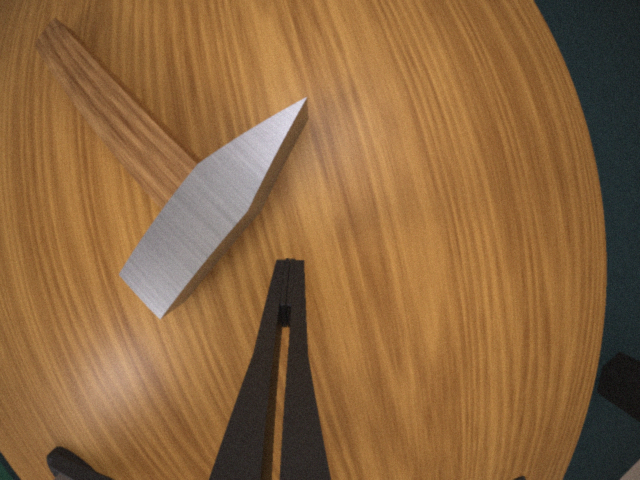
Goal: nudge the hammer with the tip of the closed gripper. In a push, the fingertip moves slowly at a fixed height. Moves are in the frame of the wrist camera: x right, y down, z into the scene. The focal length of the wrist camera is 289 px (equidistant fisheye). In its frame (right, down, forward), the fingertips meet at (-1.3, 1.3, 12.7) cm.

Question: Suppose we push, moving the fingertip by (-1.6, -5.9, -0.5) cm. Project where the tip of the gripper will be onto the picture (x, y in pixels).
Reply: (256, 137)

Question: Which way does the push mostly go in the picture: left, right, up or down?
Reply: up

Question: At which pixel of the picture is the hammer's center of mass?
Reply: (189, 202)

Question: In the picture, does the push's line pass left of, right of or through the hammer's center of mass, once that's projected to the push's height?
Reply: Right of it

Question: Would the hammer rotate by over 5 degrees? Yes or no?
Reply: Yes

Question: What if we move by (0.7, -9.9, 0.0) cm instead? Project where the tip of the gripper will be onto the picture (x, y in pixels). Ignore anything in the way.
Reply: (309, 68)

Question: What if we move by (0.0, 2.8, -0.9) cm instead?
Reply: (290, 336)
